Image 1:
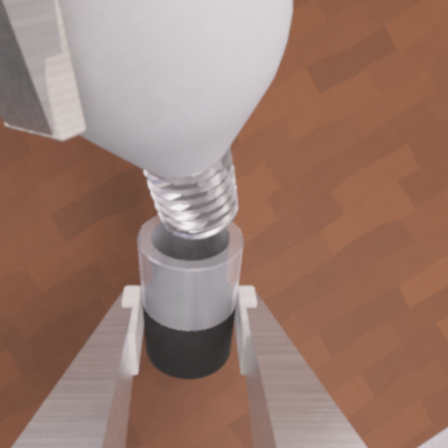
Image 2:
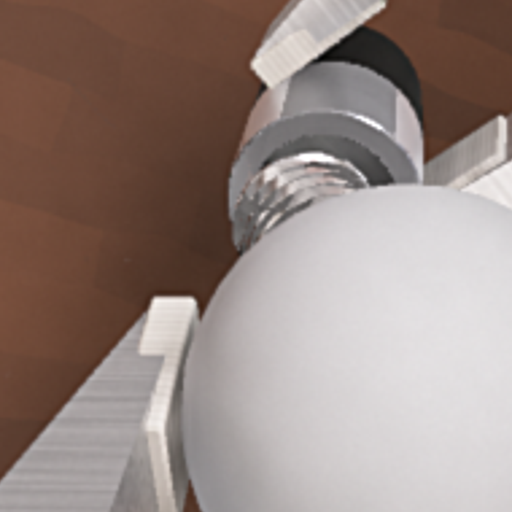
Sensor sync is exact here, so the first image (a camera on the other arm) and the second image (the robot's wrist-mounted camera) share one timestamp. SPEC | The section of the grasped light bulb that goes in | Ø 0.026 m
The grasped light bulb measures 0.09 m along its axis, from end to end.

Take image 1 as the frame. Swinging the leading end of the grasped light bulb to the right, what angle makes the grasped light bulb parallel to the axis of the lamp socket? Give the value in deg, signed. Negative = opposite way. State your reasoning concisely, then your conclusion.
Leading end at (199, 211)
50 mm back along its center line: (162, 59)
If it were straight, that would be at (205, 36)
The difference has a component of 41.8 px to the left
At about 4.15 px/mm, that's 41.8 / 4.15 = 10.1 mm
Its back end leans asin(10.1 / 50) = 12° that way, so its leading end points to the right
Final answer: -12
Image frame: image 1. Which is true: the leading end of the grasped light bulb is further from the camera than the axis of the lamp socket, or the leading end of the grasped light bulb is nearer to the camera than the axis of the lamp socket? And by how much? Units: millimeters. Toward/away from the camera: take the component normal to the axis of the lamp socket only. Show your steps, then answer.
Image 1: leading end at (199, 211), lamp socket at (190, 236)
Image 2: leading end at (303, 219), lamp socket at (325, 204)
Let g be the gap along the axis, d the offset away from image 1's camera, and s the offset to the right in image 1
s ≈ 2.7 mm
In image 1 it looks 8.1 mm out along the axis: 0.82 g + 0.57 d - 0.01 s = 8.1
In image 2 it looks -3.3 mm across the axis (right is positive): -0.69 d - 0.72 s = -3.3
Solving: g = 8.5 mm, d = 2.0 mm
Final answer: 2.0 mm further
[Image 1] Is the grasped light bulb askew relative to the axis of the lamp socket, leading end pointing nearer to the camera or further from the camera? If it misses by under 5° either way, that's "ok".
Further
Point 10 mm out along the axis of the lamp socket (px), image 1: (191, 210)
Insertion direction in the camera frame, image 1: [-0.01, 0.73, 0.68]
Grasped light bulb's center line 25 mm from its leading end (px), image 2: (340, 286)
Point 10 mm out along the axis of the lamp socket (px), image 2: (321, 228)
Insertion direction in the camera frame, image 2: [0.03, -0.51, 0.86]
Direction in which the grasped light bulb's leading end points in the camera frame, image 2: [-0.28, -0.51, 0.81]
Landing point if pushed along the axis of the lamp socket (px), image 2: (307, 198)
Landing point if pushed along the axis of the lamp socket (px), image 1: (198, 233)
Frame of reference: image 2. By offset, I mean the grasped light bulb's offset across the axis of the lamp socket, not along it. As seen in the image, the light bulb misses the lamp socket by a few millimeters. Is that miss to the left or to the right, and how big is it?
To the left, 3.3 mm
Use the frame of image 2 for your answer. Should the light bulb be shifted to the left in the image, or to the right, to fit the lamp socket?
It should be shifted to the right.
